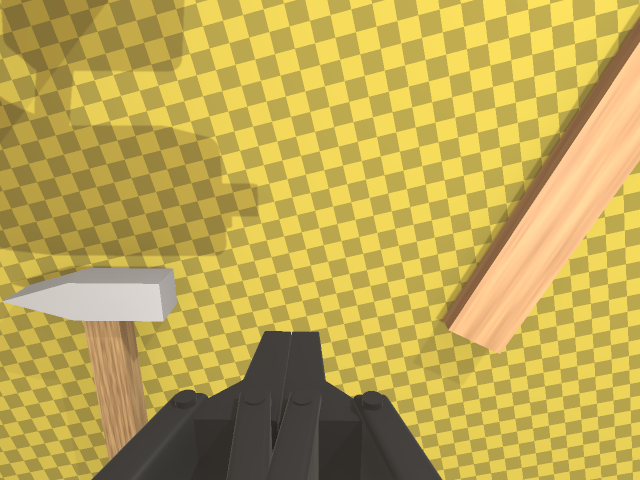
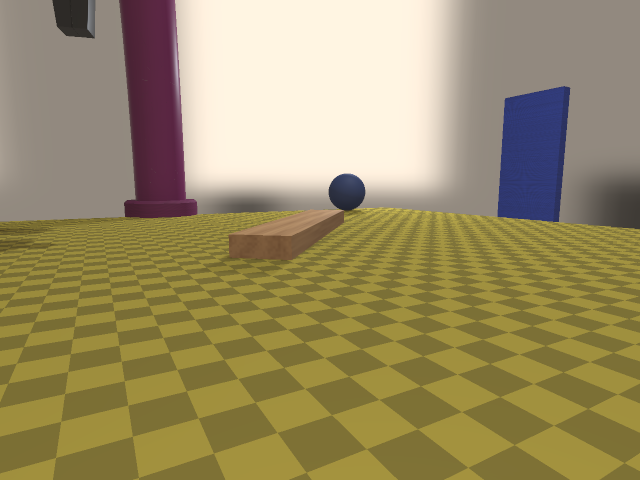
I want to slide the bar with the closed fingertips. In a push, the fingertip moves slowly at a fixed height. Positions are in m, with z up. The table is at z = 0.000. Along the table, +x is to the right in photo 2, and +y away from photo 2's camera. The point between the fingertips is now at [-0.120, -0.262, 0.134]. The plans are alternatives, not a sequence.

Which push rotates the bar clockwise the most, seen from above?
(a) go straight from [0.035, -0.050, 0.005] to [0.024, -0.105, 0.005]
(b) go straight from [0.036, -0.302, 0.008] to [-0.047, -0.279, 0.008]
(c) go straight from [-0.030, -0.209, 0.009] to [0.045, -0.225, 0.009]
(b)

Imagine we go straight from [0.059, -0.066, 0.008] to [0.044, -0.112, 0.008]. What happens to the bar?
It slides along with almost no turn.

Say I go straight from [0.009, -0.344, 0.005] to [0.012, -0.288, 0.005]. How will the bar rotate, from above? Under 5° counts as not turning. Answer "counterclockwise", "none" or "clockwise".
none

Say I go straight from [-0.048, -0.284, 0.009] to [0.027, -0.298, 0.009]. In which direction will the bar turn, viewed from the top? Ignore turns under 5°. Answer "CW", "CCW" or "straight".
CCW

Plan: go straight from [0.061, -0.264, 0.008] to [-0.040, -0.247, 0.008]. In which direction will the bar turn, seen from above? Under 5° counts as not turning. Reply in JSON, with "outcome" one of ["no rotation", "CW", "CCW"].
{"outcome": "CW"}

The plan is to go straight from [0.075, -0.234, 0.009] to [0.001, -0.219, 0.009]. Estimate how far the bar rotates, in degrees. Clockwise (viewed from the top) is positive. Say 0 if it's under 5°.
20

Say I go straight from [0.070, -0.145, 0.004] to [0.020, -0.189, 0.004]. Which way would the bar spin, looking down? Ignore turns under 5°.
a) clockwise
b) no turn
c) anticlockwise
c

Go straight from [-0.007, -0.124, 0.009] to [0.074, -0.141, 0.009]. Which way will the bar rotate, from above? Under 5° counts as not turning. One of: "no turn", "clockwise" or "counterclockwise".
clockwise

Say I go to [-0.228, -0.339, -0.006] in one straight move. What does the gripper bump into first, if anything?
The hammer

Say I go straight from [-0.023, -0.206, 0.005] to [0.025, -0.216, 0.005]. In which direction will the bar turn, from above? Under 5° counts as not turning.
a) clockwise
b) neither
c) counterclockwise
c

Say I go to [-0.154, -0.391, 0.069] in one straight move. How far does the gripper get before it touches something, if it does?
All the way

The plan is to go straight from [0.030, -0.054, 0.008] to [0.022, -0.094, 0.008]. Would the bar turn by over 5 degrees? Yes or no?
No

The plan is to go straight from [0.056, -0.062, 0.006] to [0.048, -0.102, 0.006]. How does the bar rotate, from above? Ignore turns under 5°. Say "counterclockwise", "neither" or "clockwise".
neither
